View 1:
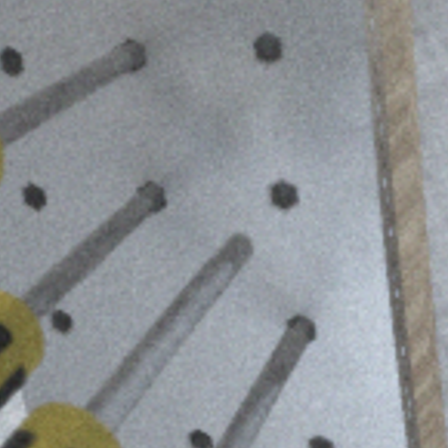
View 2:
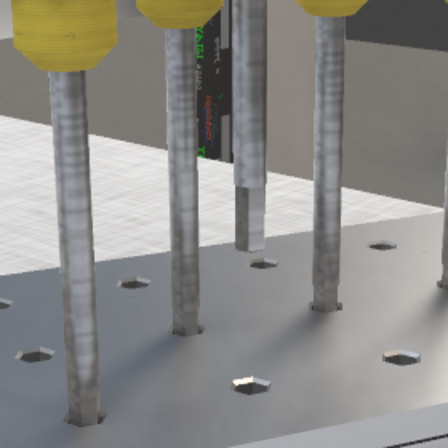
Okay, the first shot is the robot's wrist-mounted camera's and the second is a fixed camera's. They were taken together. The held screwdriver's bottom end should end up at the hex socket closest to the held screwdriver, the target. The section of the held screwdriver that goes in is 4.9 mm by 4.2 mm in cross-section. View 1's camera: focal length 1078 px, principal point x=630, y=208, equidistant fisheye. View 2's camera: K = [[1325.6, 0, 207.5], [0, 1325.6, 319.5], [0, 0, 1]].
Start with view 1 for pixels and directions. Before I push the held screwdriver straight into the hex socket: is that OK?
Yes. It's lined up and straight, so push it straight in.
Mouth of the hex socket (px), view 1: x=282, y=196
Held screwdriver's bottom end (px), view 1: x=240, y=245
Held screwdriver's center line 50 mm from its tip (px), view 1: x=110, y=406
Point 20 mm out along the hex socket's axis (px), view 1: x=246, y=239
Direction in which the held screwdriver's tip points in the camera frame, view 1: [0.01, -0.36, 0.93]
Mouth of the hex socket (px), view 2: x=250, y=385
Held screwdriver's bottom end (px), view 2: x=250, y=248
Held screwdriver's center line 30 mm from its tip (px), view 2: x=249, y=45
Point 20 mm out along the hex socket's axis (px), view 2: x=250, y=263
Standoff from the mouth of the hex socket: 22.3 mm
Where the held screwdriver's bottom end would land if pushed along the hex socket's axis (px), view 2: x=250, y=385
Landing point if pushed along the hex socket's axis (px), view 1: x=282, y=196
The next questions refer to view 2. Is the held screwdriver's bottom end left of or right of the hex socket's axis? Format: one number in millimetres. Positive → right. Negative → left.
0.0
